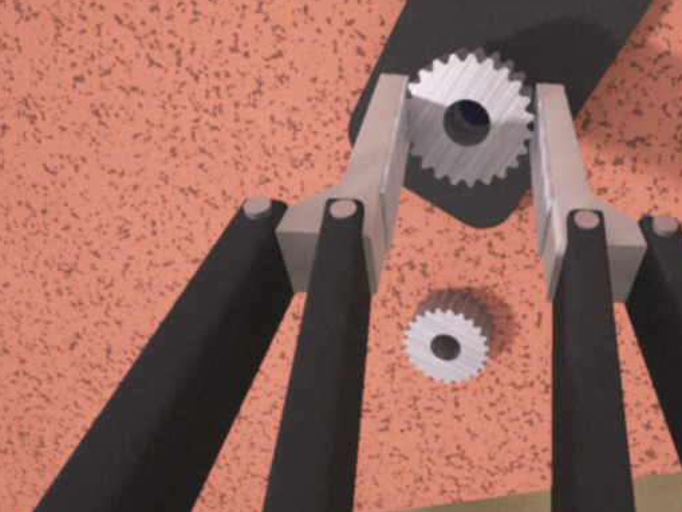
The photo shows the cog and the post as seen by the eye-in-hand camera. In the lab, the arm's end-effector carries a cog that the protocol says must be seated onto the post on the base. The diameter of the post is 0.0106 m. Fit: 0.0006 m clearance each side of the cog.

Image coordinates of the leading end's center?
[475, 110]

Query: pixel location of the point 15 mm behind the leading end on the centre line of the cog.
[467, 122]

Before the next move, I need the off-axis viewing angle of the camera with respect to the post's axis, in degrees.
16 degrees

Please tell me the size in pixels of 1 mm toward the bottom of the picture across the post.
3.6

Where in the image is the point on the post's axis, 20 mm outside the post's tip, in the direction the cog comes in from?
[462, 123]

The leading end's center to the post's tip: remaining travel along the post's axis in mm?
3.5 mm

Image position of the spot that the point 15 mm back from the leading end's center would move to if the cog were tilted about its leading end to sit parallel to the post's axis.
[463, 122]

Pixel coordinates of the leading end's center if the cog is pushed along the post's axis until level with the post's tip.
[478, 107]

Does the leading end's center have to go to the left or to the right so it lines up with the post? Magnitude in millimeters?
0.0 mm

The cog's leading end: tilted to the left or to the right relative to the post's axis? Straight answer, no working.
left

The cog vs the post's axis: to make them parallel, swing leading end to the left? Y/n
no
